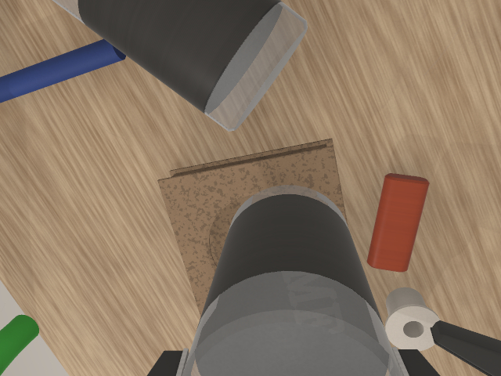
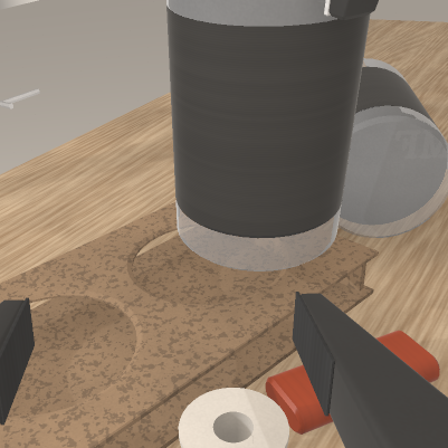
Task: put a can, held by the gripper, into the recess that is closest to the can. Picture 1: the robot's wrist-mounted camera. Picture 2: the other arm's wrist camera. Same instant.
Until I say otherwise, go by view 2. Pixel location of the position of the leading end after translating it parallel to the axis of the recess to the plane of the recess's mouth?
[255, 263]
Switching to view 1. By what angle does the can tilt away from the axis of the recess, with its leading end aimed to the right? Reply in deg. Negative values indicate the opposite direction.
-5
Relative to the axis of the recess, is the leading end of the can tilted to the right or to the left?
Left
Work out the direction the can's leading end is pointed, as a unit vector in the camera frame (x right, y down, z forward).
[0.07, -0.32, 0.95]
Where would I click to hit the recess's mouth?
[262, 247]
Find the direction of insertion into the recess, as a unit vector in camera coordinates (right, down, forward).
[0.15, -0.31, 0.94]
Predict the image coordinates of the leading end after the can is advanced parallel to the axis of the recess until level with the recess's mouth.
[290, 227]
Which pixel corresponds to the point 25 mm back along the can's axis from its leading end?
[288, 265]
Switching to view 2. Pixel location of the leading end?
[255, 227]
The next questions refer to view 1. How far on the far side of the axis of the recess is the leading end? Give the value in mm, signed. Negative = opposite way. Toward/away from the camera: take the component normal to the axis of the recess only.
-16.0
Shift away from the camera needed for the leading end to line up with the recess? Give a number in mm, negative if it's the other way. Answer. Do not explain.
16.0
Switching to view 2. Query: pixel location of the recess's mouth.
[207, 257]
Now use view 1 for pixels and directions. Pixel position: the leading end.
[288, 240]
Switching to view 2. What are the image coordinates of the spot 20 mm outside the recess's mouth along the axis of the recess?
[204, 213]
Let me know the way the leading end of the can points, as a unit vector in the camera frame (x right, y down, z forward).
[0.04, 0.79, 0.61]
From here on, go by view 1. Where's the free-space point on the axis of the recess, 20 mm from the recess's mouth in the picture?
[257, 265]
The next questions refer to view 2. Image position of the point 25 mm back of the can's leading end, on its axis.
[258, 166]
